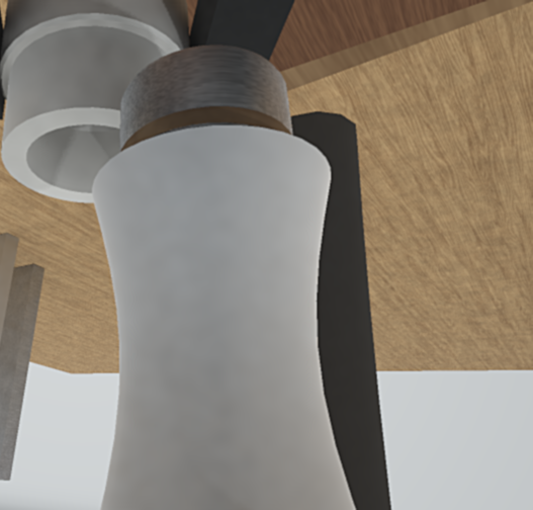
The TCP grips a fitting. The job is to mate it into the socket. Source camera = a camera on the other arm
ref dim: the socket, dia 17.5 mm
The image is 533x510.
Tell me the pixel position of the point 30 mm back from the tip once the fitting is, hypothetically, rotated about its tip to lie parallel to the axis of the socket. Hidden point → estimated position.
[215, 400]

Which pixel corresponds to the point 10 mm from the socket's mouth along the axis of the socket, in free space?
[88, 231]

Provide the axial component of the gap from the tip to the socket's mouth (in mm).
2.1 mm

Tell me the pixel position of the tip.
[200, 101]

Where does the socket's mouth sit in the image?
[91, 162]

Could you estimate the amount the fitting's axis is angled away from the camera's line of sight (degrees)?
52 degrees

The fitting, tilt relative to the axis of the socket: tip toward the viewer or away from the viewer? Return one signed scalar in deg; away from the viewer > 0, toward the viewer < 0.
1

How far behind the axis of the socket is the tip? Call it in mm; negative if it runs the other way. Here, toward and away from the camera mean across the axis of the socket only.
-15.2

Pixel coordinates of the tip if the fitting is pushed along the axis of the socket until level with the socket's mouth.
[200, 85]
